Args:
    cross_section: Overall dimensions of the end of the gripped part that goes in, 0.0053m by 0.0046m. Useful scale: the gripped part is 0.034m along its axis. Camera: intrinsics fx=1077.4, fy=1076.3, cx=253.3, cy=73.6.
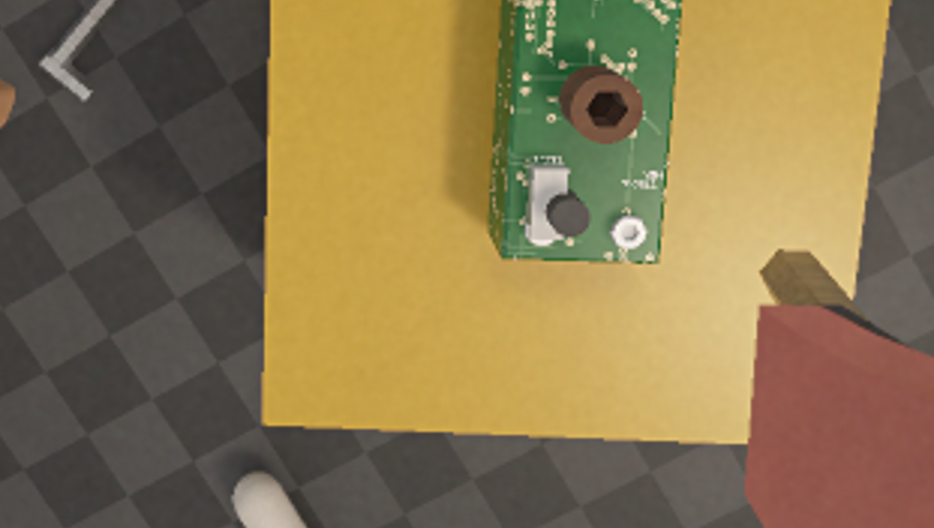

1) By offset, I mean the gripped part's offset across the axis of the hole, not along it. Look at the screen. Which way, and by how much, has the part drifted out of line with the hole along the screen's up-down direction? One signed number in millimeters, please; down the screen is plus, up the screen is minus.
+1.9 mm
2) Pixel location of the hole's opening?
[607, 109]
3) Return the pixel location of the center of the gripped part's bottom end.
[789, 272]
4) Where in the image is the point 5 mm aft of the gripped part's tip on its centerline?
[810, 299]
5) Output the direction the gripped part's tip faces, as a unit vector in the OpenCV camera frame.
[0.12, -0.28, 0.95]
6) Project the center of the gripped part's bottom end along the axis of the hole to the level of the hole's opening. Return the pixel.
[607, 122]
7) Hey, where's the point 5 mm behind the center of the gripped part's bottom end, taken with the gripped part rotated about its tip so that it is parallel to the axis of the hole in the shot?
[815, 294]
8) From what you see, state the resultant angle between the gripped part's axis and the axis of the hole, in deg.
7
